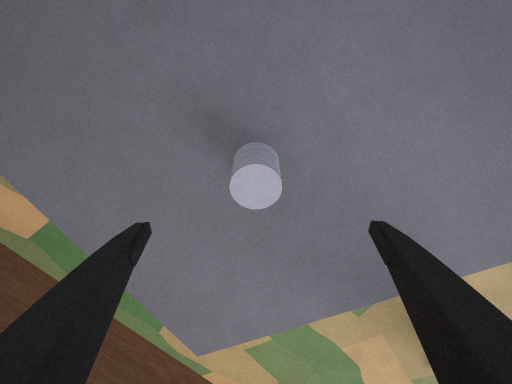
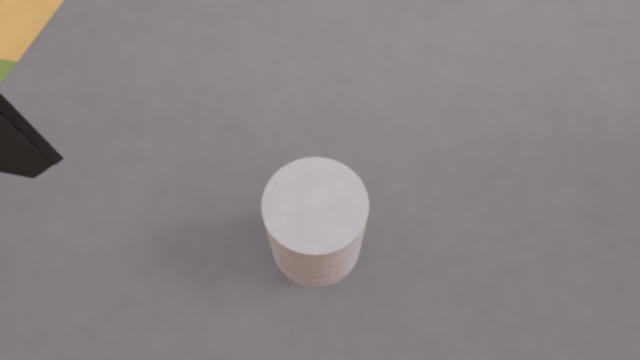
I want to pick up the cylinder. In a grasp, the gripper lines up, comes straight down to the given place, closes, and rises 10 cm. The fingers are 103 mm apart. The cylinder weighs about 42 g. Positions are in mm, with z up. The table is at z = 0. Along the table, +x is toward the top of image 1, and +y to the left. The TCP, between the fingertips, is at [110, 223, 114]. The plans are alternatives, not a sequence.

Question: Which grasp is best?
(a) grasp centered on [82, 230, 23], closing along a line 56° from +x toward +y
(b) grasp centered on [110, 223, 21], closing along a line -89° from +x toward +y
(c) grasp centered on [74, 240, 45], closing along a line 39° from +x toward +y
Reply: (a)
